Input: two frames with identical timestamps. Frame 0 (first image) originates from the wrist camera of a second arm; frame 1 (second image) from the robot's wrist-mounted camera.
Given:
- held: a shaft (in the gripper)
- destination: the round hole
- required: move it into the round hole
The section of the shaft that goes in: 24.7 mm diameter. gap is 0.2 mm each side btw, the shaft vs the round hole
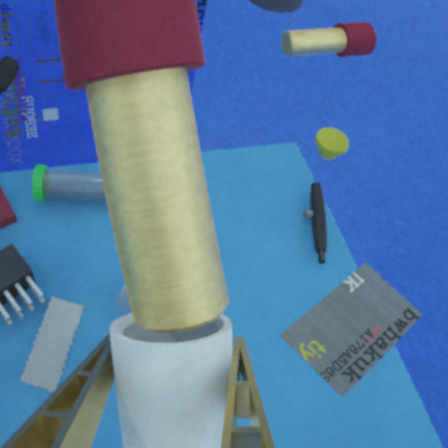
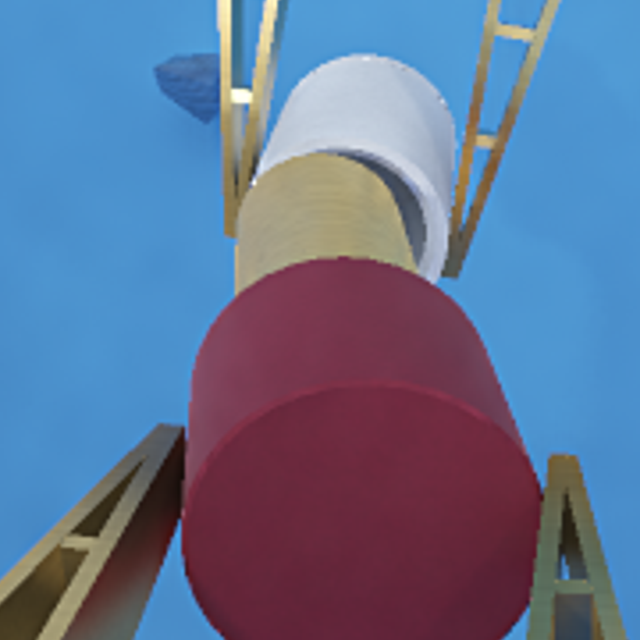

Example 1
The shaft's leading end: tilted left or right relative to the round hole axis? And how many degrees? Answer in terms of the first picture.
9 degrees right

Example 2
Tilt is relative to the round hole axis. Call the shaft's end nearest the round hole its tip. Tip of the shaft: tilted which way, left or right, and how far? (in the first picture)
9° to the right
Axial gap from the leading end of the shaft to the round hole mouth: 3 mm

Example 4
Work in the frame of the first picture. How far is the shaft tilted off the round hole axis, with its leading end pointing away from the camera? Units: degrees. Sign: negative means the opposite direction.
+4
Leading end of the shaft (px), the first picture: [182, 314]
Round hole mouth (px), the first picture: [170, 324]
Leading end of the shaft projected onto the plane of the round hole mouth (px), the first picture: [183, 326]
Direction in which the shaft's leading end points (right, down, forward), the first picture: [0.16, 0.98, 0.10]
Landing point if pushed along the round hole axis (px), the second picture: [321, 221]
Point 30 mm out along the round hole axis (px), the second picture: [322, 323]
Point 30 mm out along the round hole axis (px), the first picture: [164, 210]
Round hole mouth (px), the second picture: [343, 235]
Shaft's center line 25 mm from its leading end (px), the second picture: [326, 289]

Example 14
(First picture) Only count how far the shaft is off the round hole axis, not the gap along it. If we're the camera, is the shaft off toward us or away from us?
toward us

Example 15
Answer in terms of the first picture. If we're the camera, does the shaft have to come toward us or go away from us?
away from us

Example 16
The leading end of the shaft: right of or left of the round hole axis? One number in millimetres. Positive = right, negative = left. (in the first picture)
+3

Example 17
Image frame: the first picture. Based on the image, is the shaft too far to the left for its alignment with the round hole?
No
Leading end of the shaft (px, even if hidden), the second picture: [318, 230]
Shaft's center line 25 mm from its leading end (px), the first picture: [162, 220]
